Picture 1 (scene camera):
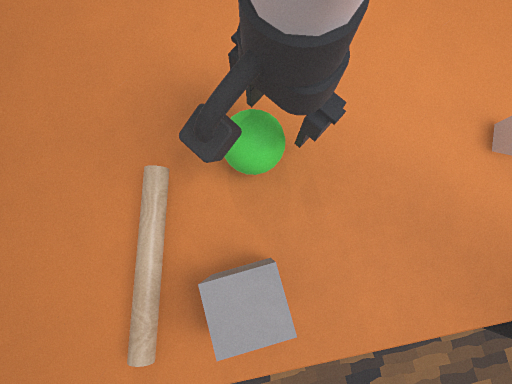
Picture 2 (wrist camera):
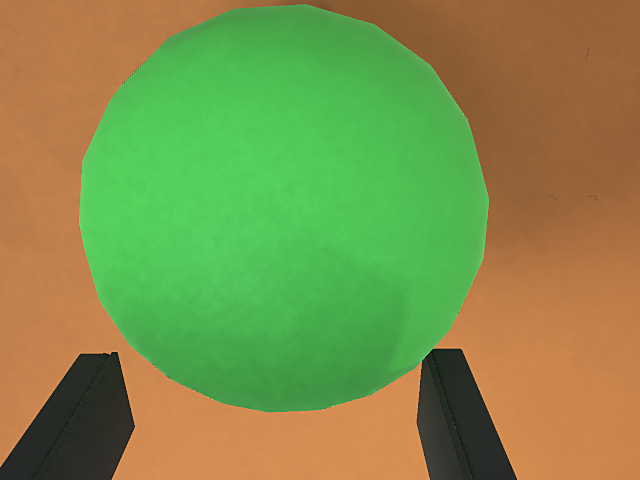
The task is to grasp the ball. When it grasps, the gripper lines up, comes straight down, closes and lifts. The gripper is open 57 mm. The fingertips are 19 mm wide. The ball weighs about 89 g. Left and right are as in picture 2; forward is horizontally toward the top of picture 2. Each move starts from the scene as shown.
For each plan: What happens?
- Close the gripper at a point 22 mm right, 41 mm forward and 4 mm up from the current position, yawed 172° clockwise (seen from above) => A finger hits the ball on the way in.
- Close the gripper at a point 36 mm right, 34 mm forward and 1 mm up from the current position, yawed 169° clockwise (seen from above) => A finger hits the ball on the way in.
